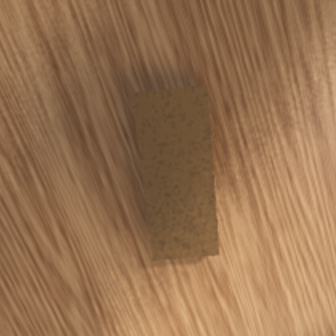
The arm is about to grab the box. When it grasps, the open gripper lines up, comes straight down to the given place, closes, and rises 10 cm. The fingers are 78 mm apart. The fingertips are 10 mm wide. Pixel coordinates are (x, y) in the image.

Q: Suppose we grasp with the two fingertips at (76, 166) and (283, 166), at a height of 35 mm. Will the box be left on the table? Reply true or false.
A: true
